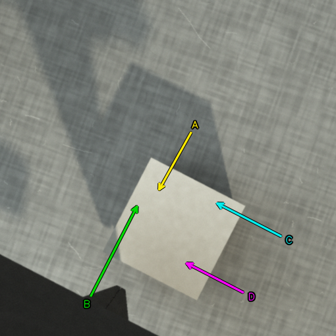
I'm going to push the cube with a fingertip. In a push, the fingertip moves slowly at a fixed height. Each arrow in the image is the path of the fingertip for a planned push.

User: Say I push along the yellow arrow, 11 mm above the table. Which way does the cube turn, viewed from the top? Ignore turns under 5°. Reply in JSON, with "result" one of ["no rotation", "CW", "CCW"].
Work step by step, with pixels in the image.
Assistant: The push goes from [191, 132] to [159, 189].
In the image, it goes mostly down.
The center of mass is at [174, 225].
The push's line passes left of the center of mass.
Pushing down, left of the center of mass, turns it counterclockwise.
Answer: {"result": "CCW"}
